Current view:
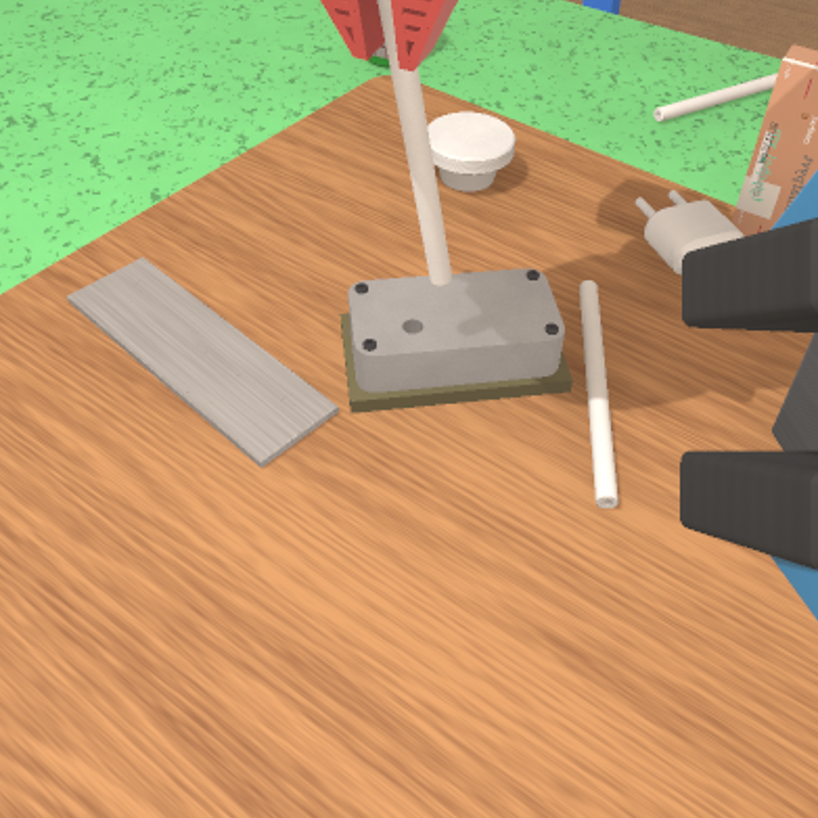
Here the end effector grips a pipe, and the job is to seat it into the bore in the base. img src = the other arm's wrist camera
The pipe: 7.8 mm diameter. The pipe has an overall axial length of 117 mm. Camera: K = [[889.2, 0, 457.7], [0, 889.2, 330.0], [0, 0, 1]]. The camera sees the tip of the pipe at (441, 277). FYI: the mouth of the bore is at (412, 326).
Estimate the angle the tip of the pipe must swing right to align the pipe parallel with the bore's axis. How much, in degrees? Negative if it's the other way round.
-9

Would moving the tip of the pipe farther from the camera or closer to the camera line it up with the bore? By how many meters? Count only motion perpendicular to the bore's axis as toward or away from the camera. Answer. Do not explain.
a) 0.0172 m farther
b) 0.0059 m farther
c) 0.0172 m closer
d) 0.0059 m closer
b

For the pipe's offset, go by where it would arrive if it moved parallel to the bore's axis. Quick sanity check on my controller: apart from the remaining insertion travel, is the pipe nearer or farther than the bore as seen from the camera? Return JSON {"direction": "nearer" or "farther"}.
{"direction": "nearer"}

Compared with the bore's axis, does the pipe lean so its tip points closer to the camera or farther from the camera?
Farther

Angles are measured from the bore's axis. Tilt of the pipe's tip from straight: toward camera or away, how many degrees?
Away, 4°
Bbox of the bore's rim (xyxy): [402, 319, 423, 333]
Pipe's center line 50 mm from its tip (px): (420, 163)
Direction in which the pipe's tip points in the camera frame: [0.11, 0.68, 0.73]
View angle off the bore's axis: 47 degrees
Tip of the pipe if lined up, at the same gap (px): (413, 266)
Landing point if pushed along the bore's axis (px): (438, 337)
